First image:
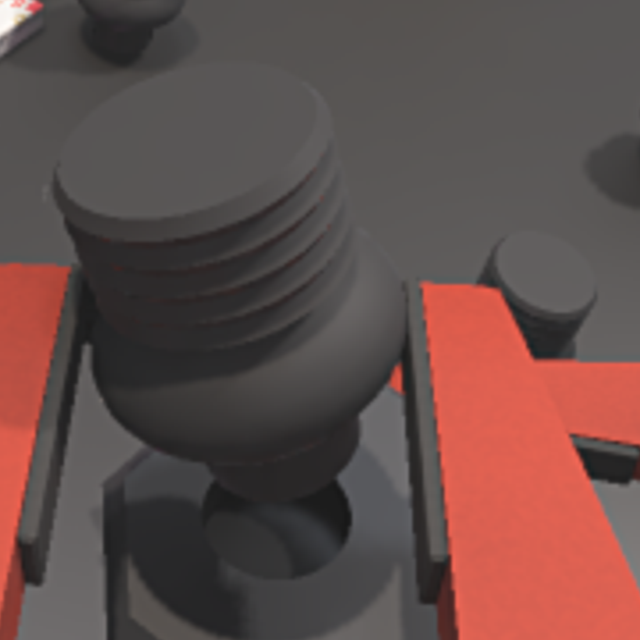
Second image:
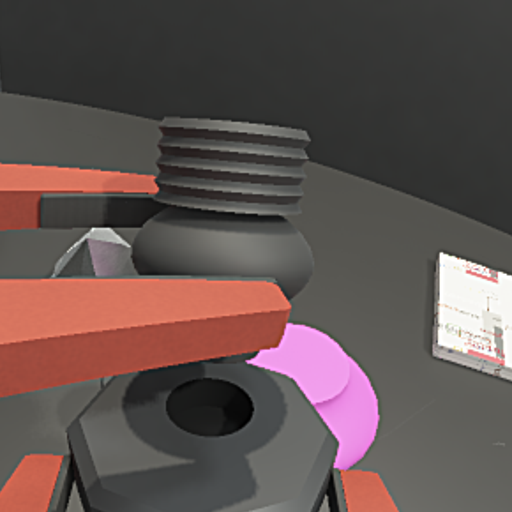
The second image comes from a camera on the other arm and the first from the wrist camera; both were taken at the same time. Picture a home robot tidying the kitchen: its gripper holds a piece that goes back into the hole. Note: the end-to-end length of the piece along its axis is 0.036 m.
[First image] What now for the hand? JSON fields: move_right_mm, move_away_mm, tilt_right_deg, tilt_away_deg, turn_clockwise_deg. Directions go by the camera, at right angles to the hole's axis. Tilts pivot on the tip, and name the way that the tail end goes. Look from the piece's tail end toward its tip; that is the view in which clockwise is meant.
{"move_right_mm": 0.1, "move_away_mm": -0.1, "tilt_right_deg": 16, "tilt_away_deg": -6, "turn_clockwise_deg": 0}

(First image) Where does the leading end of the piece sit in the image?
[283, 443]

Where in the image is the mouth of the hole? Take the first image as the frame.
[276, 514]

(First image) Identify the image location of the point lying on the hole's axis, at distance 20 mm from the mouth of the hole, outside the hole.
[289, 398]

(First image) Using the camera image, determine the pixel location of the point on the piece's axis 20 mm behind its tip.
[234, 288]

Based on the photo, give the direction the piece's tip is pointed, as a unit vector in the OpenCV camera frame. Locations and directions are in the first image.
[0.23, 0.76, 0.61]

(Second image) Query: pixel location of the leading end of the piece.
[213, 347]

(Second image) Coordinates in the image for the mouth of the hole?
[209, 406]

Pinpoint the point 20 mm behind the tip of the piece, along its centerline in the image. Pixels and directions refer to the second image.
[225, 227]

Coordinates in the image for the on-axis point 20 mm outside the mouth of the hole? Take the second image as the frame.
[215, 310]

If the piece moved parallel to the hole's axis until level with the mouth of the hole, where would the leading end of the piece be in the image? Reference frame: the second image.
[210, 405]

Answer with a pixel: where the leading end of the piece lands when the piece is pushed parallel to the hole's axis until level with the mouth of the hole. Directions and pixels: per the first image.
[275, 513]

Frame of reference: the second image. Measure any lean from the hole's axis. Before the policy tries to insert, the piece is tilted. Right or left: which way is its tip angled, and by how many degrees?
Left, 2.1 degrees

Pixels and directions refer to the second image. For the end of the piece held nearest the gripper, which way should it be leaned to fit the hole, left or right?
left
